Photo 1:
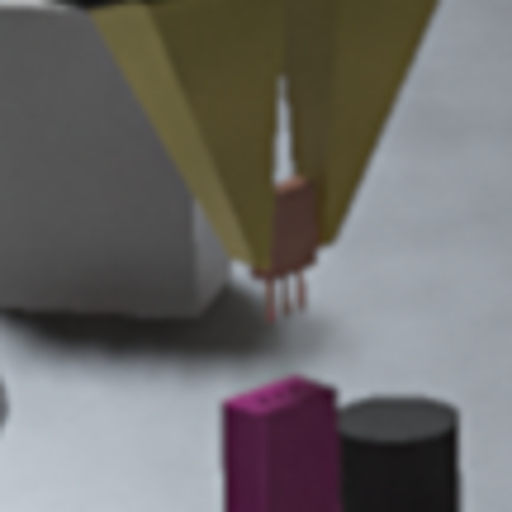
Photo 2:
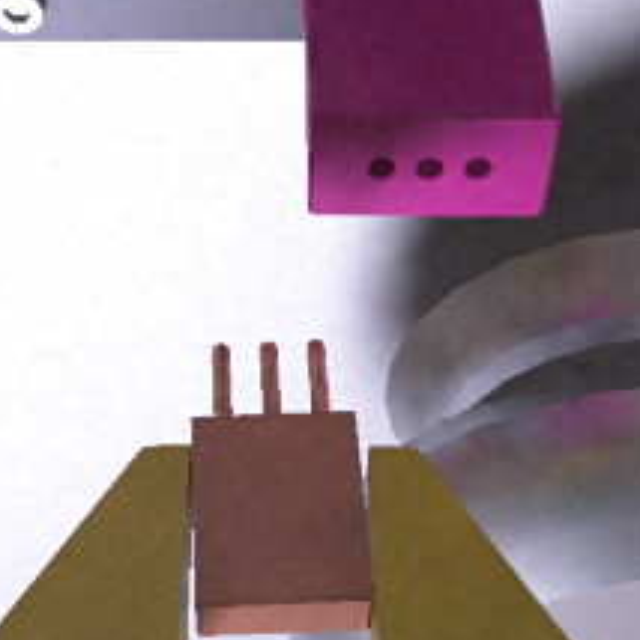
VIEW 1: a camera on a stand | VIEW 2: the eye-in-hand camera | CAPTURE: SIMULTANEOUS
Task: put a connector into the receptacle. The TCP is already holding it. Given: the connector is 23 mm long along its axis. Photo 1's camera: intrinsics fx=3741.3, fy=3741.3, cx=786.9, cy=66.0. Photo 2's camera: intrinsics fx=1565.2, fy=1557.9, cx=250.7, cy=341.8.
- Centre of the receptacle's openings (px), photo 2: (430, 169)
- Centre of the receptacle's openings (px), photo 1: (279, 393)
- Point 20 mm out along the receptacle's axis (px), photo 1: (276, 278)

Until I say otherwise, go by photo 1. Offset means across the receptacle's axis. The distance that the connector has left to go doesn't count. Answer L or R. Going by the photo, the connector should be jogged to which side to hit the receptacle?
L
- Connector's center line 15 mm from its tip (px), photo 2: (278, 519)

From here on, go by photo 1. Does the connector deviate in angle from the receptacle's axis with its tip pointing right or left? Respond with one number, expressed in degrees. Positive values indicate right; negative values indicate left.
2

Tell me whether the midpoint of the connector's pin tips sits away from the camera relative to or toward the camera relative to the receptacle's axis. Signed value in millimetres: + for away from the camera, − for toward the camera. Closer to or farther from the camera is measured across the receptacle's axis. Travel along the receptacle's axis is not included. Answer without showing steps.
15

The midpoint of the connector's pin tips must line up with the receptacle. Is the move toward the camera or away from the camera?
Toward

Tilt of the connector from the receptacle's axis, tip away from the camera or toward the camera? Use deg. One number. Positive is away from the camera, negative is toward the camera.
2

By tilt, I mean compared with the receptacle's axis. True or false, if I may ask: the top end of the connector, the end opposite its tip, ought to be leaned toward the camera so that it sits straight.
False
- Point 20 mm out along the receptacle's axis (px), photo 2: (451, 390)
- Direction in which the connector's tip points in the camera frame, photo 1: [0.01, 0.96, 0.29]
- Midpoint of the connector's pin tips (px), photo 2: (267, 346)
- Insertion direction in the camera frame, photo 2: [0.00, -0.78, 0.62]
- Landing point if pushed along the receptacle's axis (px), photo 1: (288, 362)
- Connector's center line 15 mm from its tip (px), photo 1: (282, 230)
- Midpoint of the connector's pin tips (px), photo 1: (287, 314)
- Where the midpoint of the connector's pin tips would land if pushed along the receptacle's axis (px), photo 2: (267, 260)
